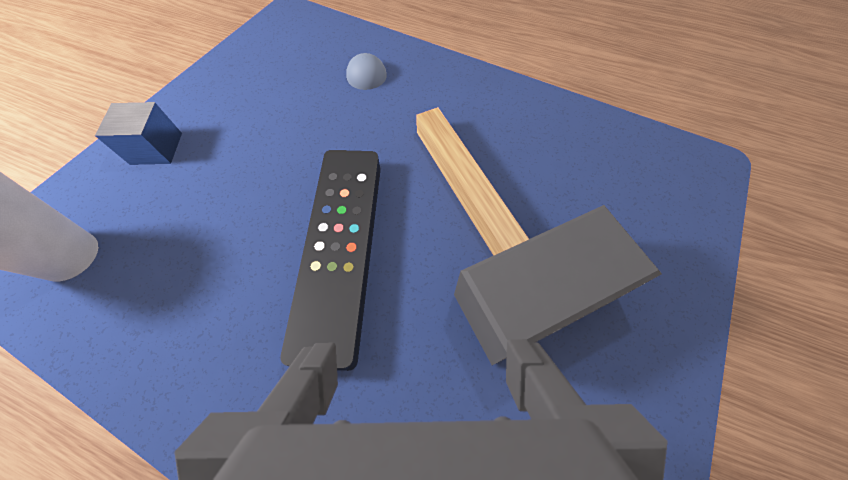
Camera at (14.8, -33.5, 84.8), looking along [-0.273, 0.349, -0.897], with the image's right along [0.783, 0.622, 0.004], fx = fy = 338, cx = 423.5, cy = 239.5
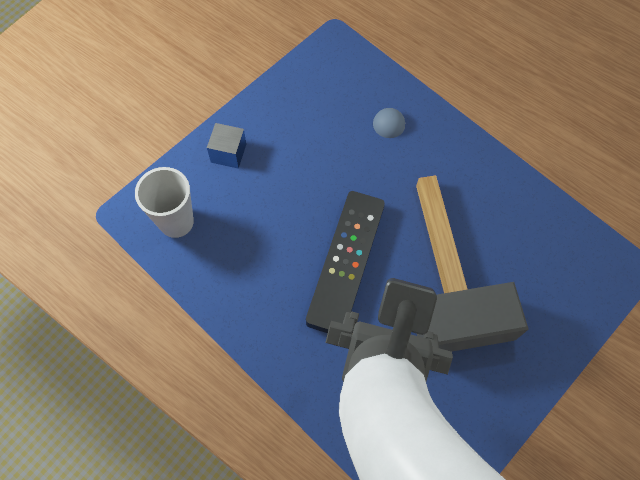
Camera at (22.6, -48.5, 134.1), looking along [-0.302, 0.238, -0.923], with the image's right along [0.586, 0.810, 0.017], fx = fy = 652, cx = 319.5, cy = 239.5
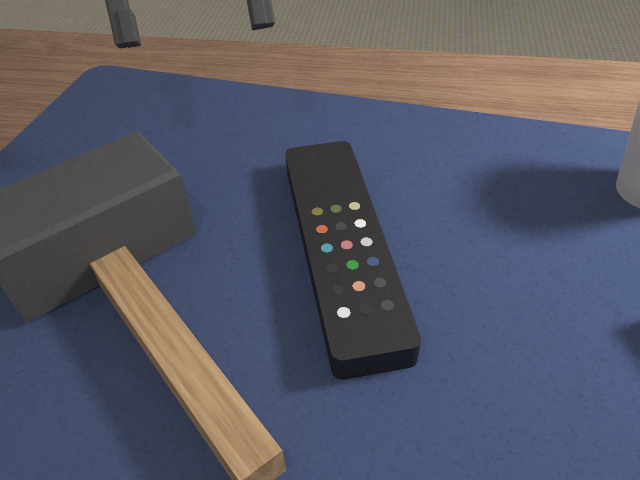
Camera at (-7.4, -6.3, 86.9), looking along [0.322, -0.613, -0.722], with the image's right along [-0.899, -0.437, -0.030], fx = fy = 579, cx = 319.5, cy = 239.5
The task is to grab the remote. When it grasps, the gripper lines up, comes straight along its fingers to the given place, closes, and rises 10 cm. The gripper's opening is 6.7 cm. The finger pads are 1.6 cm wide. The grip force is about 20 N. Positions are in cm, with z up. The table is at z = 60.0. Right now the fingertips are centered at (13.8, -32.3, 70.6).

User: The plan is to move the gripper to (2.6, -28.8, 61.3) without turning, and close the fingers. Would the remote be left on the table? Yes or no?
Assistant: No
